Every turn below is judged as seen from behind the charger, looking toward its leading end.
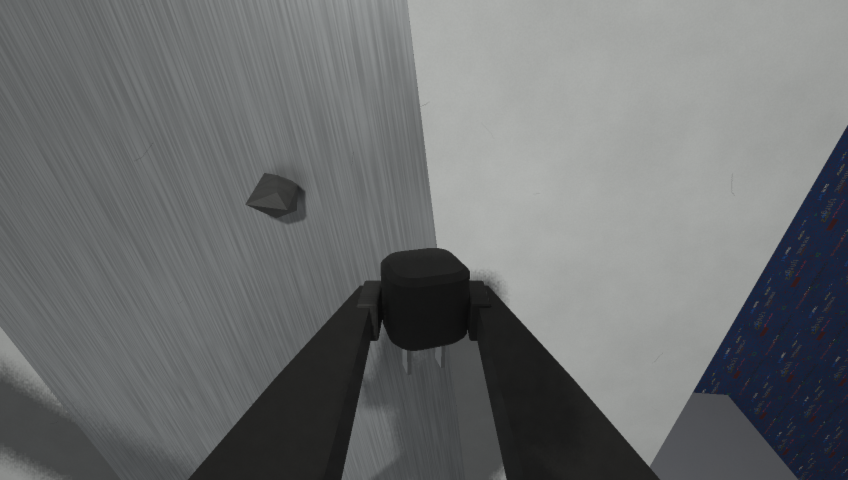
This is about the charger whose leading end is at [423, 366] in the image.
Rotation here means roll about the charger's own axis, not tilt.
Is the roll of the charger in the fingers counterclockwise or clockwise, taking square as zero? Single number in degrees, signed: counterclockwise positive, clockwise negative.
18
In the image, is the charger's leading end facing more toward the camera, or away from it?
away
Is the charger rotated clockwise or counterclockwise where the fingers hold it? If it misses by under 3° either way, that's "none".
counterclockwise
